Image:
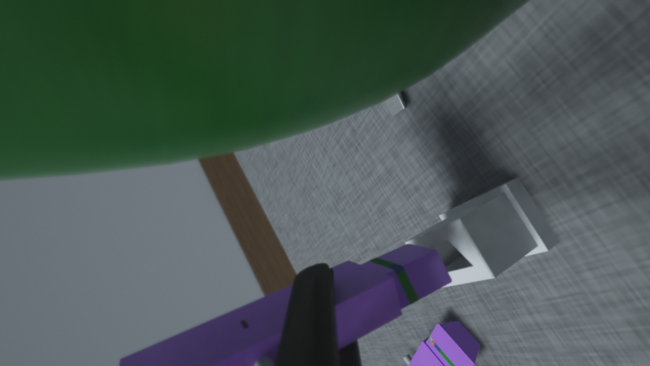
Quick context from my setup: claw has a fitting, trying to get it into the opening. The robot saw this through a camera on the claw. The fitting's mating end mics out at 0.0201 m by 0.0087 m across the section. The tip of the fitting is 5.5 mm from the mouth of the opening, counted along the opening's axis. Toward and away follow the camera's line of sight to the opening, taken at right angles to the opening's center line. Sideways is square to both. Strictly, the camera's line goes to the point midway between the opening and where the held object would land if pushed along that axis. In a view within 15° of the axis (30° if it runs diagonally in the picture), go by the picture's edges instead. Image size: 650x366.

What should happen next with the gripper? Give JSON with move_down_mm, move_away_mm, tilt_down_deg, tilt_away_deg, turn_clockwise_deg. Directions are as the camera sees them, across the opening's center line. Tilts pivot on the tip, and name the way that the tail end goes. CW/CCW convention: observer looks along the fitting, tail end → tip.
{"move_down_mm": 2.3, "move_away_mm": -0.3, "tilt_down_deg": 5, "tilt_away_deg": 1, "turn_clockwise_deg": -22}
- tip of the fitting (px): (425, 259)
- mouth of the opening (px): (443, 258)
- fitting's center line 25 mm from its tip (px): (356, 293)
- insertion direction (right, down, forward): [0.83, -0.35, 0.44]
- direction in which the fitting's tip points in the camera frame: [0.86, -0.27, 0.42]
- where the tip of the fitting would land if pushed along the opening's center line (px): (438, 251)
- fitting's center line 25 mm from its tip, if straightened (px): (359, 300)
